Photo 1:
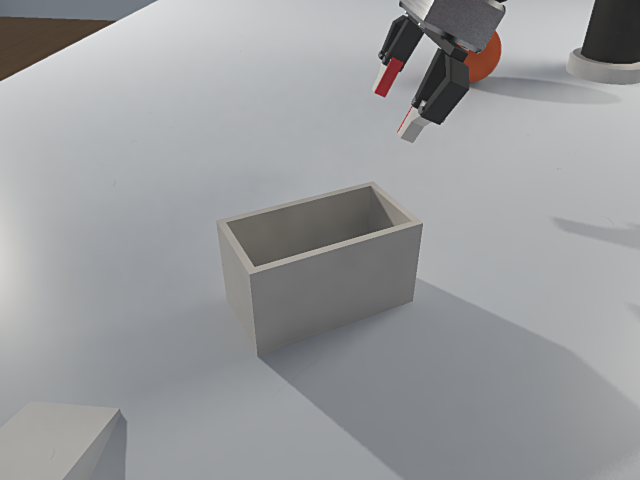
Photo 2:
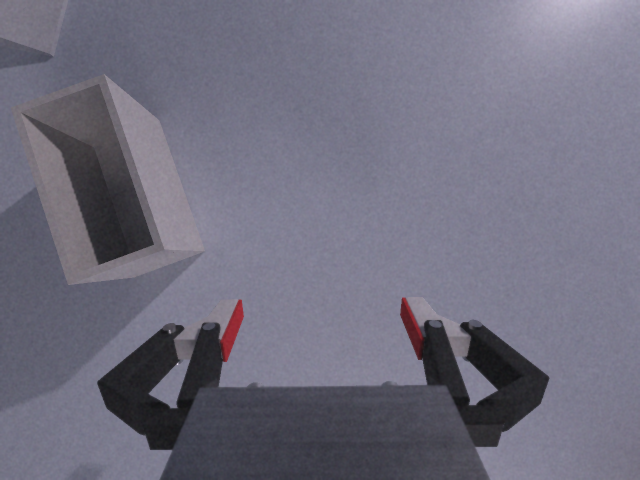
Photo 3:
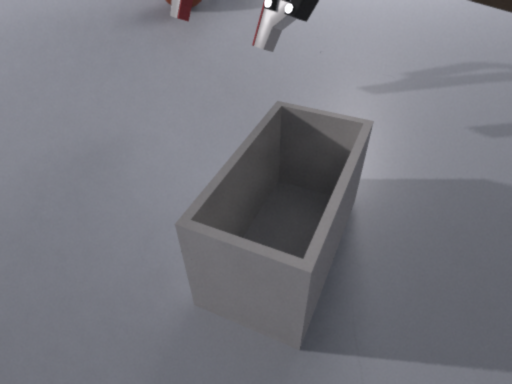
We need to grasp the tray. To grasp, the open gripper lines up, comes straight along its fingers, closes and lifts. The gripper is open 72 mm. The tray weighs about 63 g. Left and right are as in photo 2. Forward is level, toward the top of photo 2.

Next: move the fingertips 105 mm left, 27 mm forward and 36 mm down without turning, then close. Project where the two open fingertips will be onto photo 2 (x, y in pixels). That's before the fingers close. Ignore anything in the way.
(78, 249) and (202, 248)

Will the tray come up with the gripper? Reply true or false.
true
